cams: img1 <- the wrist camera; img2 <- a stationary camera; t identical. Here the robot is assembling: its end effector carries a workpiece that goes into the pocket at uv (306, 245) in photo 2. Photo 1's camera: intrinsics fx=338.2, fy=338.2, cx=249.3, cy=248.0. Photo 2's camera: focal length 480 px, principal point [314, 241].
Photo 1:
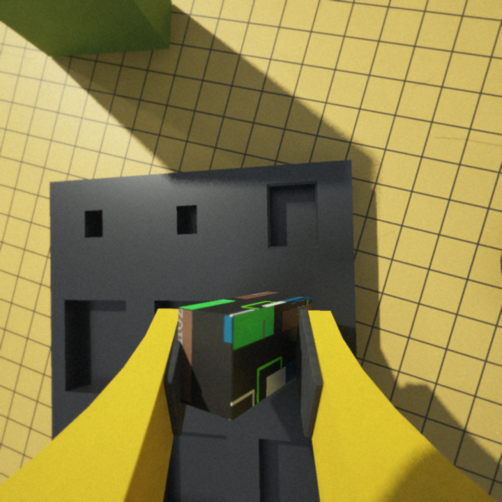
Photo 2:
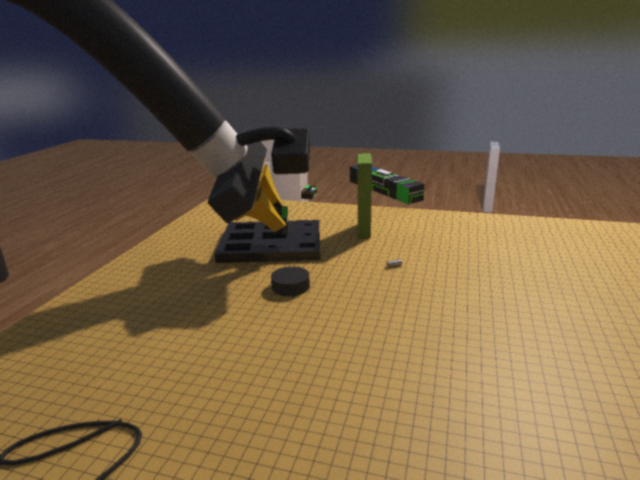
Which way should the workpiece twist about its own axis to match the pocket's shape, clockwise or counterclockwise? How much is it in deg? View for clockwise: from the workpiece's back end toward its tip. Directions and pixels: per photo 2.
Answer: counterclockwise, 2°
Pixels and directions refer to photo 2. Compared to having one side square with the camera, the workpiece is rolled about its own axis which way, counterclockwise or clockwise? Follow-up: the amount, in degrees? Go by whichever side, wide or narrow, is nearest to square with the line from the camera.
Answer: Unclear from this view: somewhere between 17° clockwise and 15° counterclockwise. I'd look again from closer, or from another side.
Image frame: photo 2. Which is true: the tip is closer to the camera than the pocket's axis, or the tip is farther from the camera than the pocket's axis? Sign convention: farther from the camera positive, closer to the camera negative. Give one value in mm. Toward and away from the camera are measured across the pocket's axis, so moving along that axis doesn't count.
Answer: 2.3
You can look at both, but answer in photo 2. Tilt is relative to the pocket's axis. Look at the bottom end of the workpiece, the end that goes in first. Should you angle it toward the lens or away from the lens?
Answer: away
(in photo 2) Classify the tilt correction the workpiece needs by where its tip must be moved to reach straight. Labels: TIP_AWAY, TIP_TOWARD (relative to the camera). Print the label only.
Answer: TIP_AWAY
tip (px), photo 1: [289, 327]
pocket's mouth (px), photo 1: [292, 215]
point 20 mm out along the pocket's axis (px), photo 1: [286, 206]
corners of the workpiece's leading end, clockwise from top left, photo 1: [268, 291], [312, 295], [311, 365], [267, 356]
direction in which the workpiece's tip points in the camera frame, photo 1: [0.55, 0.01, 0.83]
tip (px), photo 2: [280, 234]
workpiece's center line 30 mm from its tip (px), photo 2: [280, 209]
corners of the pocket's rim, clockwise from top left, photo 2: [299, 242], [314, 242], [314, 247], [299, 247]
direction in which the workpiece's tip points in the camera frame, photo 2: [0.02, 1.00, 0.02]
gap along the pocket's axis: 14.2 mm
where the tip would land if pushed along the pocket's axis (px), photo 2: [281, 245]
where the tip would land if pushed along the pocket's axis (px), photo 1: [293, 317]
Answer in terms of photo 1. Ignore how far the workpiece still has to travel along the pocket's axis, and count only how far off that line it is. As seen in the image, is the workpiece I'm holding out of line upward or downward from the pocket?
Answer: downward
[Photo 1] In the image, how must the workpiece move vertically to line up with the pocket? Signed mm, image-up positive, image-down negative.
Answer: +30.8 mm
